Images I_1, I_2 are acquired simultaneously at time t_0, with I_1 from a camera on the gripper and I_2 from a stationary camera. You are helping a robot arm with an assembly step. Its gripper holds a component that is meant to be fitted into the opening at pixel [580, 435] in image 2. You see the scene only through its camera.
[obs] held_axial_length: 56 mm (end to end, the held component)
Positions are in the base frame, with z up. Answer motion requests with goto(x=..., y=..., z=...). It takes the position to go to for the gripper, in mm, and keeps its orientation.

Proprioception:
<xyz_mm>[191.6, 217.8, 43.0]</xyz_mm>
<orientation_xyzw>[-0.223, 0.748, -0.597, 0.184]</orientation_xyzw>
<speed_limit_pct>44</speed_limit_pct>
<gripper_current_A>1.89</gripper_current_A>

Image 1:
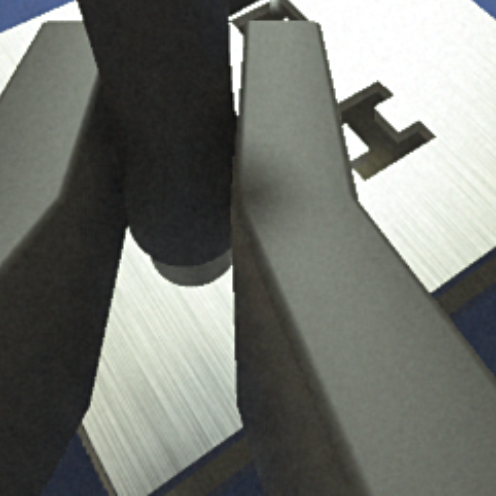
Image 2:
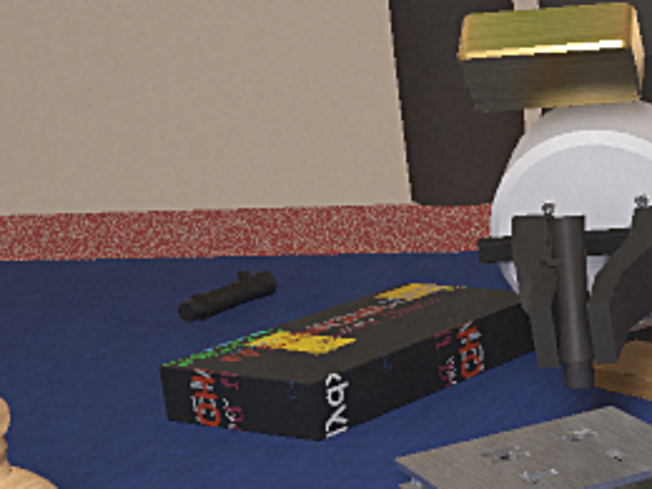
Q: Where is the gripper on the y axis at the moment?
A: 217.8

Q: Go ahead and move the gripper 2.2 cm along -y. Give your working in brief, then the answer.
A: Now at [191.6, 217.8, 43.0]
Move by [0.0, -22.0, 0.0]
x: 191.6 + 0.0 = 191.6
y: 217.8 - 22.0 = 195.8
z: 43.0 + 0.0 = 43.0
So: goto(x=191.6, y=195.8, z=43.0)

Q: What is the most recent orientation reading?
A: [-0.223, 0.748, -0.597, 0.184]
